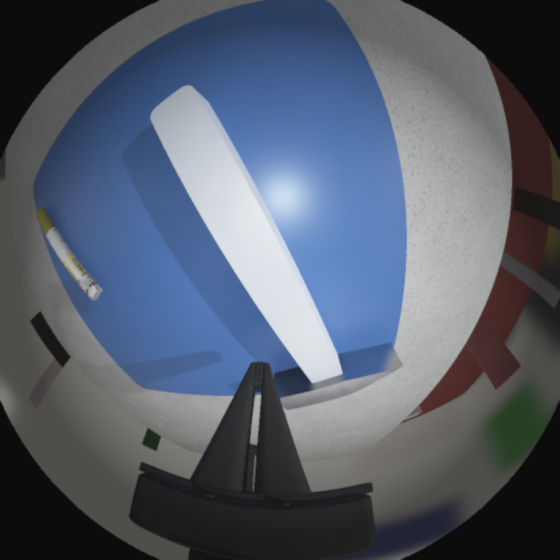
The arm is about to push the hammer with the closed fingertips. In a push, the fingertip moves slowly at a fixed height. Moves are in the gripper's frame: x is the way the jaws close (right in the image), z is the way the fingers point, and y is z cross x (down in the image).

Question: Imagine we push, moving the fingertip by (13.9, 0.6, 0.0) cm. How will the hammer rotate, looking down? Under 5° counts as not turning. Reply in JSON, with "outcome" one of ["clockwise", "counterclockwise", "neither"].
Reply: {"outcome": "neither"}

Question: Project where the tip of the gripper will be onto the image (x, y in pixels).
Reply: (419, 356)
